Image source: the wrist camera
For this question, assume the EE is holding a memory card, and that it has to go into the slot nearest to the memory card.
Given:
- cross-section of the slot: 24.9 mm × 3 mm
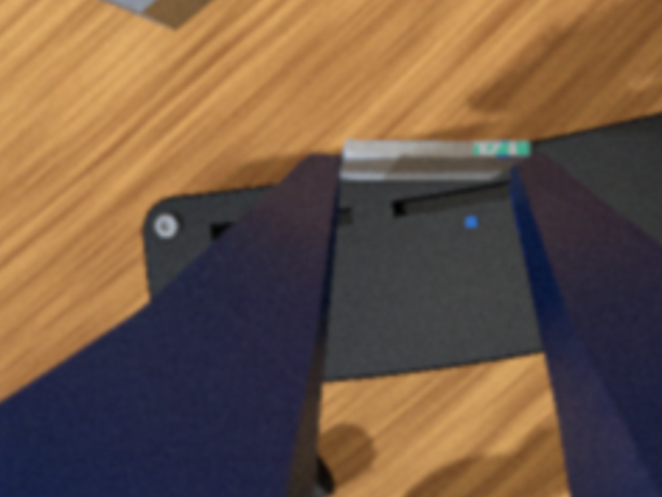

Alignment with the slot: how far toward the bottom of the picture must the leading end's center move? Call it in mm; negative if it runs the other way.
3.8

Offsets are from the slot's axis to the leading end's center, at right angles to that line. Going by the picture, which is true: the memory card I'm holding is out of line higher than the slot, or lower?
higher

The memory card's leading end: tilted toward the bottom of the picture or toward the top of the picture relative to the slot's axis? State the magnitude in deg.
down, 2°

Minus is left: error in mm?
-8.0 mm

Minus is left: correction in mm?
8.0 mm

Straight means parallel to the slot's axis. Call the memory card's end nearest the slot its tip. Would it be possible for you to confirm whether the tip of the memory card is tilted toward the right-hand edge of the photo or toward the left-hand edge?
It is tilted toward the left-hand edge.

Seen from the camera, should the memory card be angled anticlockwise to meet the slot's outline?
Yes

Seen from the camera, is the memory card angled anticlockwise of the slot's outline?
No

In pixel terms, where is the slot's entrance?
[467, 196]

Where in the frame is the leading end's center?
[412, 173]

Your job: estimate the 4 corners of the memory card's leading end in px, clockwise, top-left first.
[336, 165], [487, 167], [487, 180], [336, 178]

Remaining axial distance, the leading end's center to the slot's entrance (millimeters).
Can't tell exactly from nearly end-on: about 0 to 16 mm. A look from the side would settle it.

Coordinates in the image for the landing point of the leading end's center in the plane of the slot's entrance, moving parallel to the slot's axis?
[418, 175]
